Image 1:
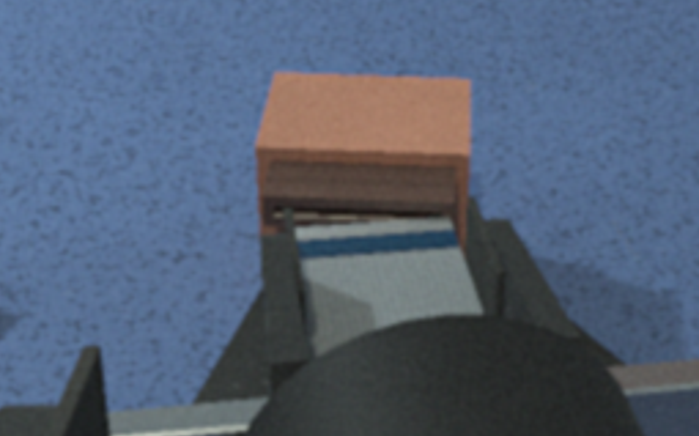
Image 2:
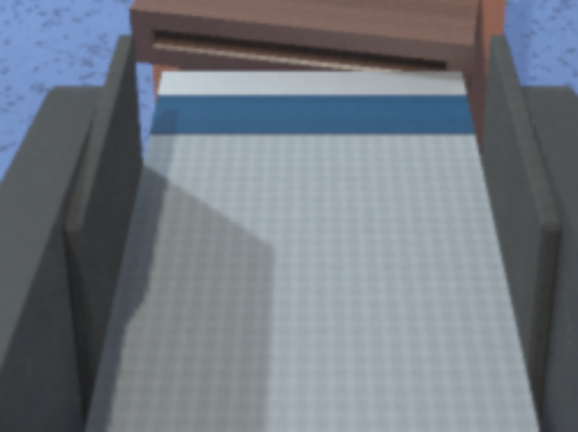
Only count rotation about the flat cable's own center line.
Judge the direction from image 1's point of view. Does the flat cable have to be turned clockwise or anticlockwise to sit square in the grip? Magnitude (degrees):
0°
